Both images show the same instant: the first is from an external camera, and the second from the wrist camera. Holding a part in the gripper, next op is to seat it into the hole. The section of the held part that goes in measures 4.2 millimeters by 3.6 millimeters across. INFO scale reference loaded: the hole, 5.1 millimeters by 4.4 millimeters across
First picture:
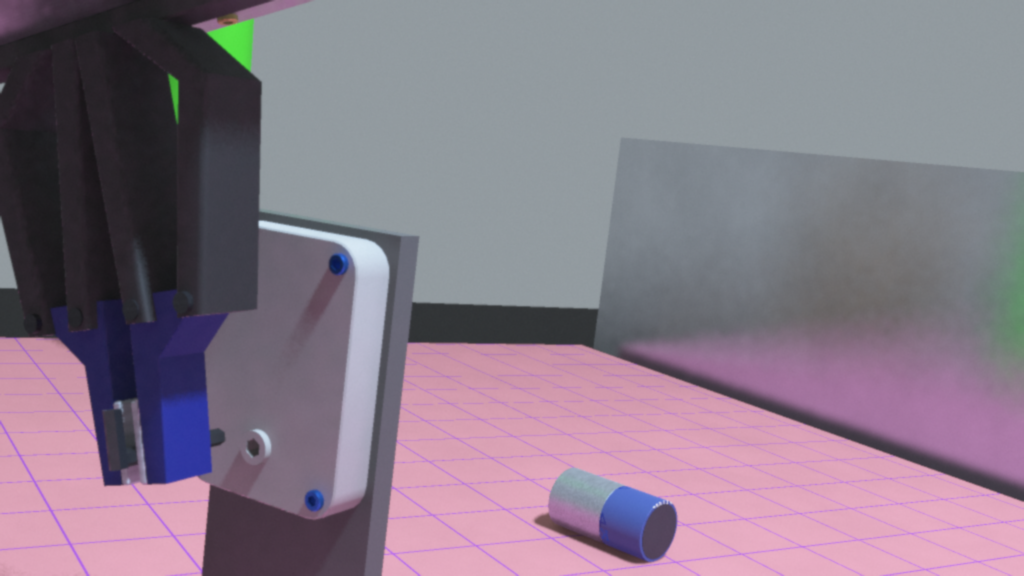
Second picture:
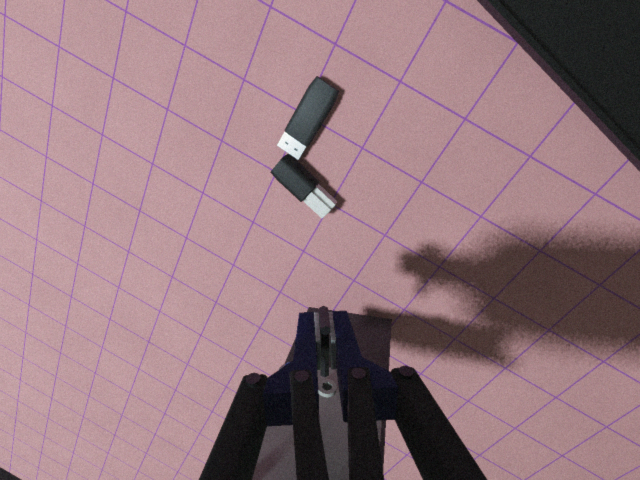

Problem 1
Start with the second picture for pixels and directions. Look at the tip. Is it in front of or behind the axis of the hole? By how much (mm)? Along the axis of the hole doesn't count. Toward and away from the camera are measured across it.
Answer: 5 mm in front

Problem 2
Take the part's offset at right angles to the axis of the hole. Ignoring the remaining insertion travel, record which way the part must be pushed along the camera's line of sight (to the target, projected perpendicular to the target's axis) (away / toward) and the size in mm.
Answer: Away, 5 mm

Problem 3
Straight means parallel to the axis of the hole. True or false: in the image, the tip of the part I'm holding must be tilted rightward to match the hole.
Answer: False

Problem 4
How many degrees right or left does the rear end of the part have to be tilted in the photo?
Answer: 2° right.

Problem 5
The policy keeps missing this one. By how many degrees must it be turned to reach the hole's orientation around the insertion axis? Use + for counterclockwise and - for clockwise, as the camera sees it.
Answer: -16°

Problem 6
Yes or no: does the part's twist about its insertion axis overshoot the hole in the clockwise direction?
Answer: No

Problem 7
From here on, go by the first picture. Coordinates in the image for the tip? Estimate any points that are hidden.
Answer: [220, 436]

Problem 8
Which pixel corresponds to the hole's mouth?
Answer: [252, 447]

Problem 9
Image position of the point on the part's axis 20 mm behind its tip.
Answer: [157, 450]

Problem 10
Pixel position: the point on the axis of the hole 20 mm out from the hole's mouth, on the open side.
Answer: [192, 461]

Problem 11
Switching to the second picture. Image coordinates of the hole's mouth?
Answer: [327, 386]

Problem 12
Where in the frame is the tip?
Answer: [324, 374]

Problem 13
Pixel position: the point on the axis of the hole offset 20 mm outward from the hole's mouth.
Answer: [328, 351]

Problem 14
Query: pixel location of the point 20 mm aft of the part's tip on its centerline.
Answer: [324, 336]

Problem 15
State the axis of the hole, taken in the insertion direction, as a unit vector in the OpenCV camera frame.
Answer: [-0.01, 0.92, 0.40]

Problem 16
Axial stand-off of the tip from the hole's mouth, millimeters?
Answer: 12 mm

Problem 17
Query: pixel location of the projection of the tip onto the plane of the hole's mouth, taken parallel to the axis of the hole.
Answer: [324, 394]

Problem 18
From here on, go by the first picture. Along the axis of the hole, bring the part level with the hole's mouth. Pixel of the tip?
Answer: [255, 429]

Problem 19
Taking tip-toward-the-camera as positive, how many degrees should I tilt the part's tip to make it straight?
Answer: 2 degrees

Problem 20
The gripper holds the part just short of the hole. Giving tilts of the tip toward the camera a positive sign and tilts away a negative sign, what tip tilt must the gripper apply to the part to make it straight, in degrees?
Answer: +2°
